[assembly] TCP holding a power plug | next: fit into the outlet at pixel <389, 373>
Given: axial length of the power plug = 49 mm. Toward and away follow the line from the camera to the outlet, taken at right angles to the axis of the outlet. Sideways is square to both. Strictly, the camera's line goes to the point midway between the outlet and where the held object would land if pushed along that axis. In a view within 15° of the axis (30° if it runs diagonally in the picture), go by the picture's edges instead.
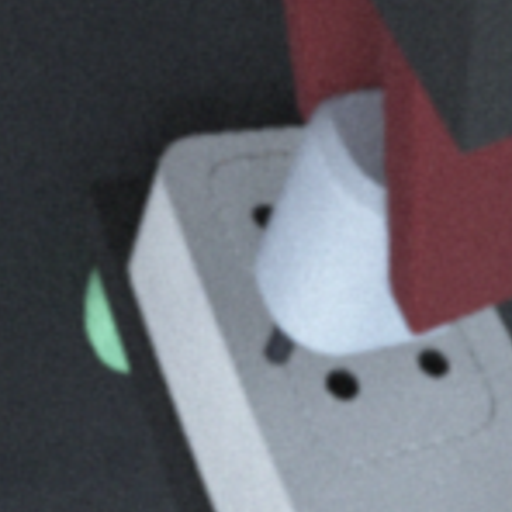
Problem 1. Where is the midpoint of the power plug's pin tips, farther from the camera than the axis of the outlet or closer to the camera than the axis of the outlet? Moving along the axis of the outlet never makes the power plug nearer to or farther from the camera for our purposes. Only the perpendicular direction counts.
closer
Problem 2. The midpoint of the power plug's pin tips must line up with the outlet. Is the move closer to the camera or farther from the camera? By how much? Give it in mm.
7.3 mm farther
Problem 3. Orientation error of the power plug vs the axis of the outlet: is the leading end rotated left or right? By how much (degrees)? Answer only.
3° right
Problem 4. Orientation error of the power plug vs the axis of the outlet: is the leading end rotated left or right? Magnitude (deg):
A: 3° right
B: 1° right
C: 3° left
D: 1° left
A
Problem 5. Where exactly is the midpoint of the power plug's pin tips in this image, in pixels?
(326, 345)
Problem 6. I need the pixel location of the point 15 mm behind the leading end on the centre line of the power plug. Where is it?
(355, 291)
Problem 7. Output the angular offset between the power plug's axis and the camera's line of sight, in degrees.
39
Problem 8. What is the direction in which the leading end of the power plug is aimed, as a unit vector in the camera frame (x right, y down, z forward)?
[-0.35, 0.67, 0.66]
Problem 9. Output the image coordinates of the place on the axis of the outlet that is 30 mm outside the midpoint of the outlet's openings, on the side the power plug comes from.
(460, 277)
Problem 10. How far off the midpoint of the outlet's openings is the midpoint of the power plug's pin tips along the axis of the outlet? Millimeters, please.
6.2 mm
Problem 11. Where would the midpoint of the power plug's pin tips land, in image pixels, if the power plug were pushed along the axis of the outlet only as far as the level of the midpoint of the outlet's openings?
(315, 363)
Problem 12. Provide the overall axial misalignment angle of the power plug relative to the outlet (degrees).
3
